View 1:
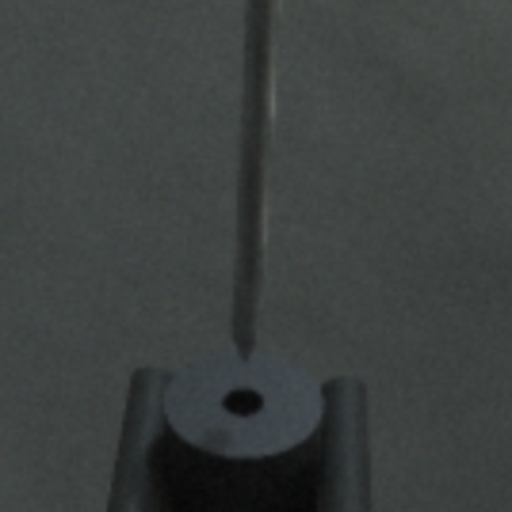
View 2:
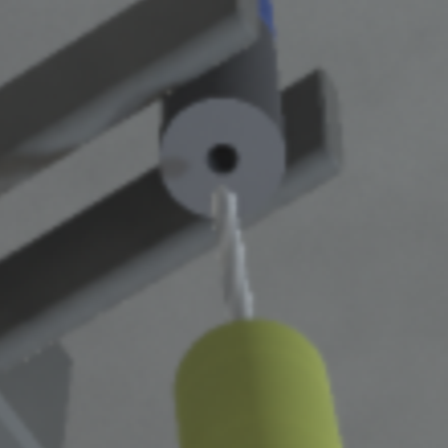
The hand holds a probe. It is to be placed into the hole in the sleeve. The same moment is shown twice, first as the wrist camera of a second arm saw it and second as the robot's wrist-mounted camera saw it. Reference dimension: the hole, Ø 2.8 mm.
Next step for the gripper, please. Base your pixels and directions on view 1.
It's lined up and straight, so slide it straight in.
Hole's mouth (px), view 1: (243, 402)
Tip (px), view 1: (244, 361)
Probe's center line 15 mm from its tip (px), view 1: (253, 194)
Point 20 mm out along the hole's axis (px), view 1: (244, 193)
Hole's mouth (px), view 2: (222, 159)
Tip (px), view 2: (220, 185)
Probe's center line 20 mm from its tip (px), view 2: (236, 292)
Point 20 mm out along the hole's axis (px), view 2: (226, 260)
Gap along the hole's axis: 4.9 mm
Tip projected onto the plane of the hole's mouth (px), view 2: (219, 162)
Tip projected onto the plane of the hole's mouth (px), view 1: (244, 406)
